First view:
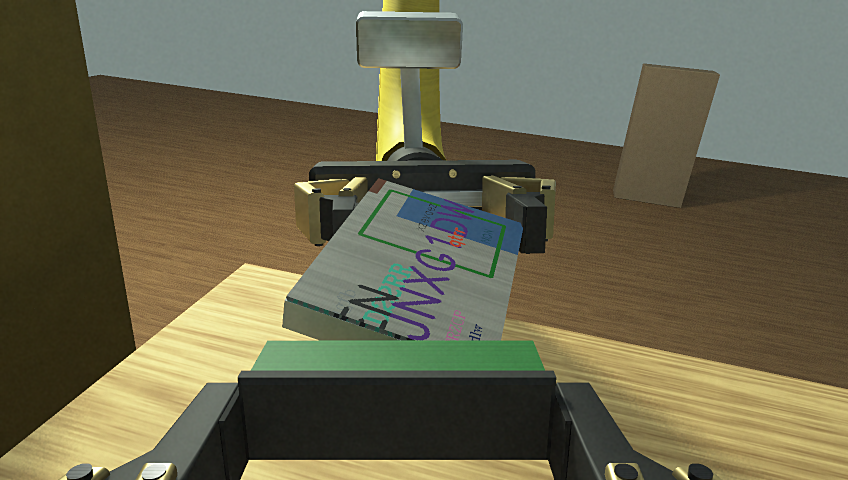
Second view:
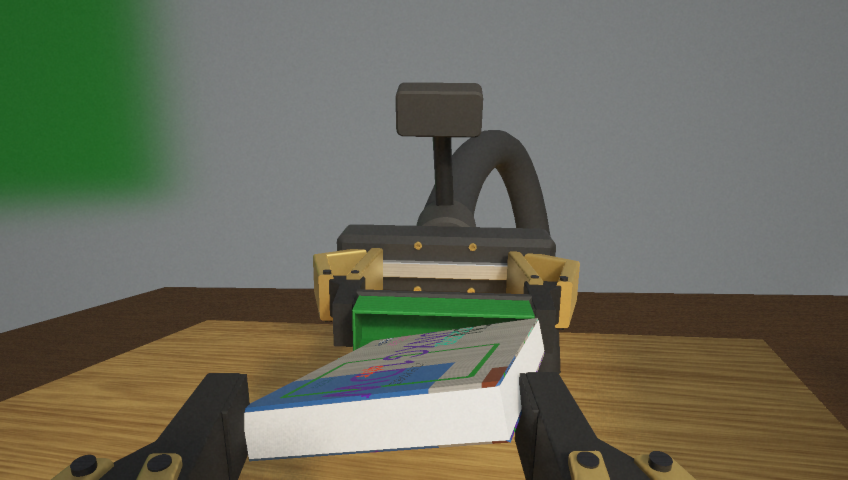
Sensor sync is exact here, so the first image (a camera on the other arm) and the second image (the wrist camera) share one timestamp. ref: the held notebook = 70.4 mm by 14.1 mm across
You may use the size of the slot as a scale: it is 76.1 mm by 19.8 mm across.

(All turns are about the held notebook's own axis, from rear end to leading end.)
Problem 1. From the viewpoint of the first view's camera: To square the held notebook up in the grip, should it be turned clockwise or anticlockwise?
Anticlockwise
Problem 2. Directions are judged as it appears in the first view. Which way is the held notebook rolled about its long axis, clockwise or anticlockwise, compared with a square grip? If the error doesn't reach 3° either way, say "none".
Clockwise
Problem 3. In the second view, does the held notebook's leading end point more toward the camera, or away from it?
Away
